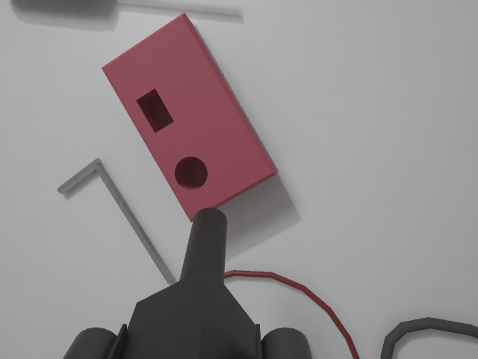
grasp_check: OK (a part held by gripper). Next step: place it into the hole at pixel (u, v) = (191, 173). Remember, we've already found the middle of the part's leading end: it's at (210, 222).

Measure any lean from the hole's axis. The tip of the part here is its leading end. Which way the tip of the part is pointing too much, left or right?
It points too much to the left.
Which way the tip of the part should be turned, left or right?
It should be turned to the right.
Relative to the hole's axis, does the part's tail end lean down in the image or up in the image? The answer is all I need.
down
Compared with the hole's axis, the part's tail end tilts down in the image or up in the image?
down
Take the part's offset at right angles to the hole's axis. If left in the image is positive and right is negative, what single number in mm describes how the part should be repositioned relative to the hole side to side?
+16 mm
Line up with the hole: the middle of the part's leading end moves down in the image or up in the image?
up
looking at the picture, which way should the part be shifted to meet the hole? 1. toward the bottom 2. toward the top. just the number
2
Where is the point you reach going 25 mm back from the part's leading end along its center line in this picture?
(205, 259)
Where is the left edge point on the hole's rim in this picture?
(174, 173)
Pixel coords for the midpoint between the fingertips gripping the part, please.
(192, 349)
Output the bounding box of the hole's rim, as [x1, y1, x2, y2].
[174, 156, 207, 190]
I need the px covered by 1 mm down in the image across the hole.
2.0
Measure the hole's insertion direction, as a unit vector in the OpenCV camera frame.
[0.12, -0.09, 0.99]
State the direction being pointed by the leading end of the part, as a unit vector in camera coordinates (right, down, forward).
[0.00, -0.40, 0.92]
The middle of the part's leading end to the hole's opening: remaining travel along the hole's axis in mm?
Can't tell exactly from nearly end-on: probably 21 to 40 mm. A look from the side would help.
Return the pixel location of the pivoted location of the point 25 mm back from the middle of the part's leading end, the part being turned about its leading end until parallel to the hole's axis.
(196, 237)
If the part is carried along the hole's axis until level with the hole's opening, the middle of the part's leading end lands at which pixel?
(222, 209)
